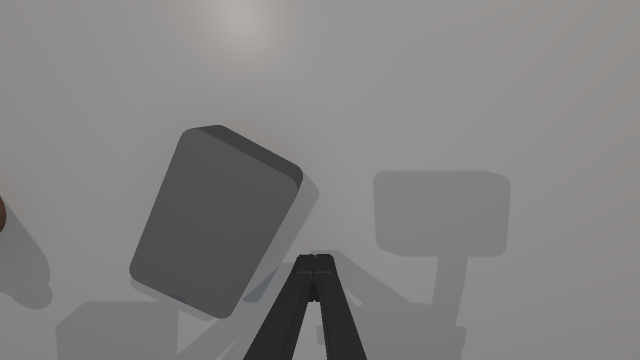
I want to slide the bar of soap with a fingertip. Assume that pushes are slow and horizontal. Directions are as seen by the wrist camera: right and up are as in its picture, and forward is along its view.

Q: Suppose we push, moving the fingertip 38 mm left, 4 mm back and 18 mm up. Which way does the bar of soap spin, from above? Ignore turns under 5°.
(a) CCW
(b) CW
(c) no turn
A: c
